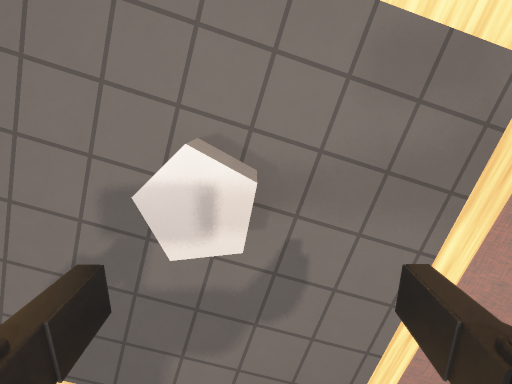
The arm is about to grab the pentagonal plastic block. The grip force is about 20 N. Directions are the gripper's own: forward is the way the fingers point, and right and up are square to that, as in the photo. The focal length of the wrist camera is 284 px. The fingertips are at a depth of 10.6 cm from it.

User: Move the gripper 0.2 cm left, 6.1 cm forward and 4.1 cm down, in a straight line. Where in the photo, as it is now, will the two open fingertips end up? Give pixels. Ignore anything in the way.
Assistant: [163, 286] and [337, 285]

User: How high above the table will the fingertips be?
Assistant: 4.9 cm

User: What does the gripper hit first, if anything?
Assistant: Nothing
